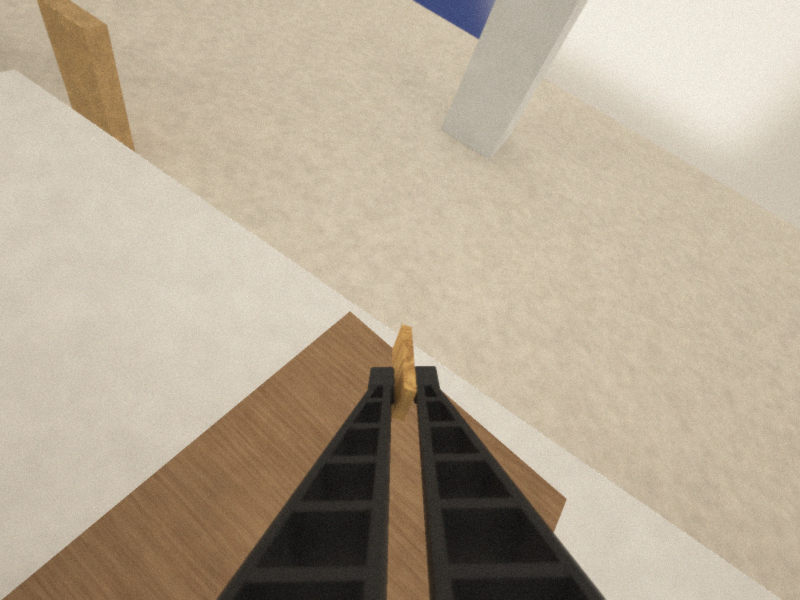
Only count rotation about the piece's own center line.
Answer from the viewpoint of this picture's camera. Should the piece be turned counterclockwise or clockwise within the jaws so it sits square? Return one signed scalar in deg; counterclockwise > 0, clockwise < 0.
21

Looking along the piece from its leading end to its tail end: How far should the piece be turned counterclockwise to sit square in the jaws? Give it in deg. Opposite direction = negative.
-21

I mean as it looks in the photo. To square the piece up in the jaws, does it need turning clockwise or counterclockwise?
Counterclockwise
